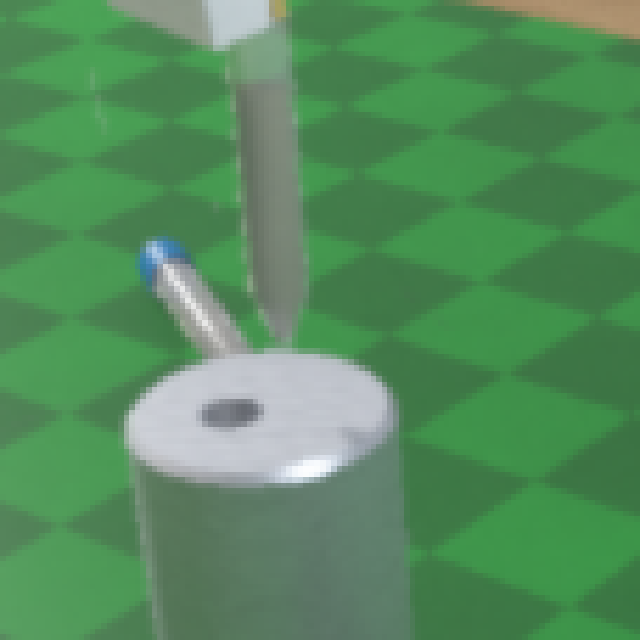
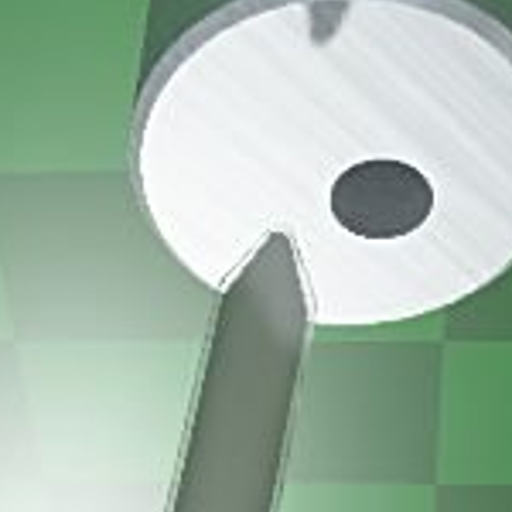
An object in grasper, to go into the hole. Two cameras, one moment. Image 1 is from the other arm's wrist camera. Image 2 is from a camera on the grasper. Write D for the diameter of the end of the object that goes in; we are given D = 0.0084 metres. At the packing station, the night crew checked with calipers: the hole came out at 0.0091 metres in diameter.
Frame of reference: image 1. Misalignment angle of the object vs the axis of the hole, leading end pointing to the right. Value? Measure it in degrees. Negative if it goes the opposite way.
-0.9

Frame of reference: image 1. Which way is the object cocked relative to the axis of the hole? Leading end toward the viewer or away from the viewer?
toward

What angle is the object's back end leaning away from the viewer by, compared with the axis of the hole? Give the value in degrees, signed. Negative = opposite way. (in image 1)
8.6

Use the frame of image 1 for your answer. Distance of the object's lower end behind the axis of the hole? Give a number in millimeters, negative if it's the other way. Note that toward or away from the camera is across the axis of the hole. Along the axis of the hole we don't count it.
3.4

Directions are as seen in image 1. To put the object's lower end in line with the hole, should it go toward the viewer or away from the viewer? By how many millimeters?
3.4 mm toward

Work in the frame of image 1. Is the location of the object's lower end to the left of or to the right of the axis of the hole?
right

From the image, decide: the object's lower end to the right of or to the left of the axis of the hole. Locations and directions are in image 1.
right
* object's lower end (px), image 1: (283, 344)
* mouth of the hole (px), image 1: (230, 413)
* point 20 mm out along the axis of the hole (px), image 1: (215, 278)
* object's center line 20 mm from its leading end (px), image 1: (271, 199)
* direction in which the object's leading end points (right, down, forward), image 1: [0.04, 0.88, 0.47]
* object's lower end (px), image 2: (281, 231)
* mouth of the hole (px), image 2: (381, 199)
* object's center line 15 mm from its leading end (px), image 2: (251, 371)
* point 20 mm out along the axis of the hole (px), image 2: (378, 364)
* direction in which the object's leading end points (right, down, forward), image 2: [0.18, -0.84, 0.52]
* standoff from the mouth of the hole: 8.0 mm
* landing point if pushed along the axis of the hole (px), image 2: (285, 169)
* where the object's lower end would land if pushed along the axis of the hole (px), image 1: (289, 396)

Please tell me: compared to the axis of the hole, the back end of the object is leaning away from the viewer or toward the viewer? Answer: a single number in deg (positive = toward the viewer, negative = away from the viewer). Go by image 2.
-5.8

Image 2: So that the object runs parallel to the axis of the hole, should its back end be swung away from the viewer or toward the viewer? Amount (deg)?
5.8° toward

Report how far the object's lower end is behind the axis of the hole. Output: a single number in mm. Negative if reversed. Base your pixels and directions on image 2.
-3.1
